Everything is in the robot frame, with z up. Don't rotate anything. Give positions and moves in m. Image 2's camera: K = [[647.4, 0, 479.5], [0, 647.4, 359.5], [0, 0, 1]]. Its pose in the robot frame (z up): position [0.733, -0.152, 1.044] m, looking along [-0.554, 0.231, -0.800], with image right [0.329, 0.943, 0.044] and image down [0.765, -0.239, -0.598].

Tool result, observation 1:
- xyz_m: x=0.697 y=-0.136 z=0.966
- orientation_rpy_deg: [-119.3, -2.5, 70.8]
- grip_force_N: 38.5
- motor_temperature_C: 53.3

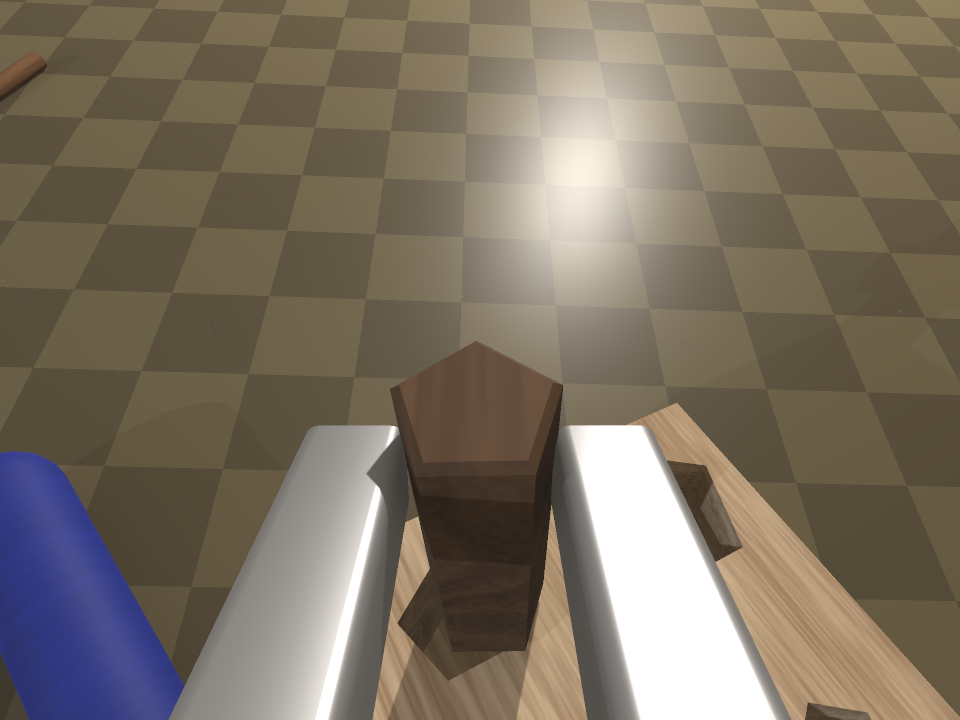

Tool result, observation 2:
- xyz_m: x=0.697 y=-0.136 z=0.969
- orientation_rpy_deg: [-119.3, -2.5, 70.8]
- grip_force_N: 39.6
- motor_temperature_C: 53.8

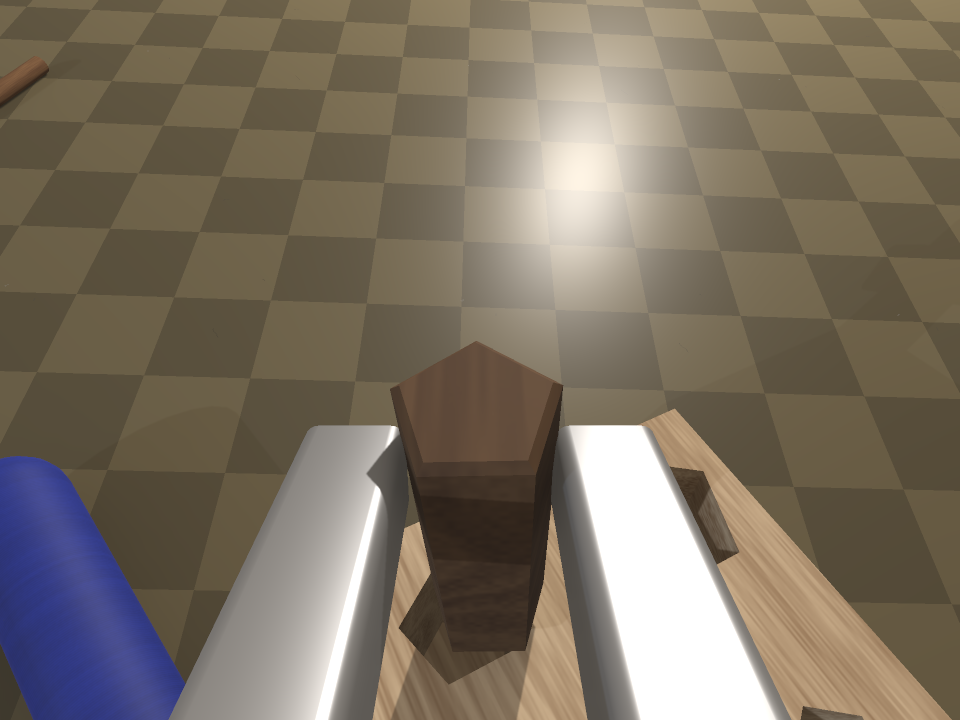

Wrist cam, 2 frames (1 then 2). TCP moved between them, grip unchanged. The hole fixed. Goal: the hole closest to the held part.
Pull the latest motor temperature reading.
53.8 C

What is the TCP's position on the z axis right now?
0.969 m

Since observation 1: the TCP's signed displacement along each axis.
x=0.000 y=0.000 z=0.003
